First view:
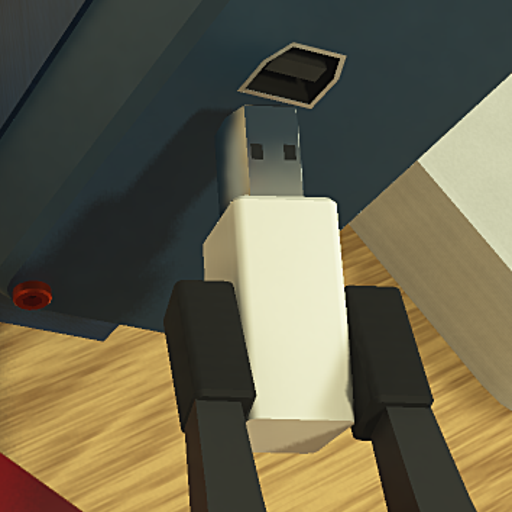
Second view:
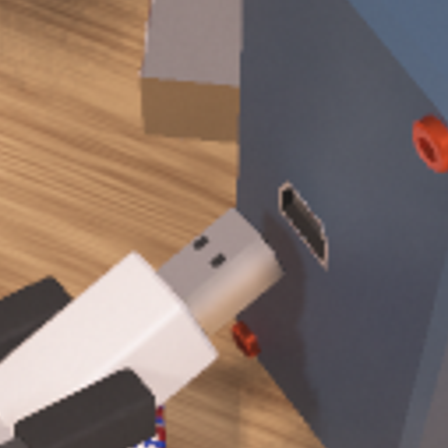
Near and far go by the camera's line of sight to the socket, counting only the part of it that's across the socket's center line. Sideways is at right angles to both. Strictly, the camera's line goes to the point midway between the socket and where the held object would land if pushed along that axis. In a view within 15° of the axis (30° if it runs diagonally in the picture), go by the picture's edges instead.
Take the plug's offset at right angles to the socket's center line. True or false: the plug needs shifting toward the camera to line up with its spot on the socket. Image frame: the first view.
True

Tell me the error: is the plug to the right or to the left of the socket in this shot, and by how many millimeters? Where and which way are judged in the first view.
To the left, 5 millimeters

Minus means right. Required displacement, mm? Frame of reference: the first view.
-5 mm

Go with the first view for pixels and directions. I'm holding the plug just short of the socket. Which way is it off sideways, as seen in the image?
Left.

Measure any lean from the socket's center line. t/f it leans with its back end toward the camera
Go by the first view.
false

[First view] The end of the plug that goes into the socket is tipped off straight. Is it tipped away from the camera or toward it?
toward

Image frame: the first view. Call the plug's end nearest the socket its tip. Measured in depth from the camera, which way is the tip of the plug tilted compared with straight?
Toward the camera

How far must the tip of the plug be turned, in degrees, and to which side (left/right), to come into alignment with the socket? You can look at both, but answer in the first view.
4 degrees, left

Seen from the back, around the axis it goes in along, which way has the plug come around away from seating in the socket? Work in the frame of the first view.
Counterclockwise

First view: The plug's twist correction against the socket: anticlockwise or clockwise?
The twist correction is clockwise.
